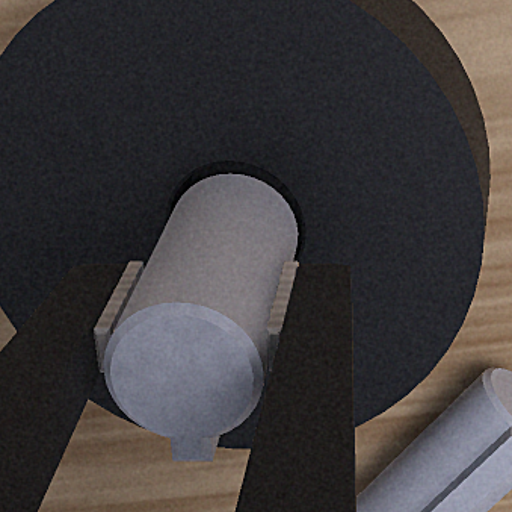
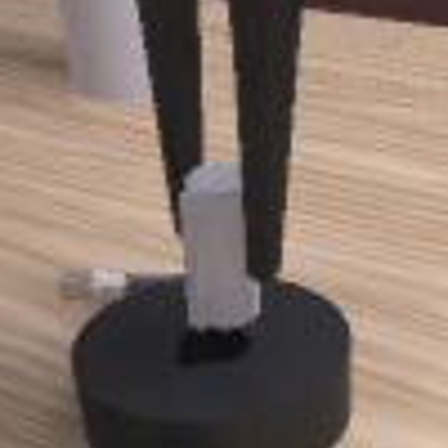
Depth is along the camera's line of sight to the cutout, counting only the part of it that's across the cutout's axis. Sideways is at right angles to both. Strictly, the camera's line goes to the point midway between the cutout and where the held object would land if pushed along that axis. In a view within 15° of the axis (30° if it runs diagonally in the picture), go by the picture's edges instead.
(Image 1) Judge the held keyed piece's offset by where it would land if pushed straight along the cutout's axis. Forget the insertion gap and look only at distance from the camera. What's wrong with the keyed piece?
Too close to the camera.
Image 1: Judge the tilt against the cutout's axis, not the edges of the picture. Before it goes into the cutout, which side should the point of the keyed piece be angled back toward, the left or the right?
It should be angled back toward the right.
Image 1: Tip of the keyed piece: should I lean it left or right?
Right.
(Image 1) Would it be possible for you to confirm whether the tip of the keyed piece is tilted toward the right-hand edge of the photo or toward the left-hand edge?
It is tilted toward the left-hand edge.
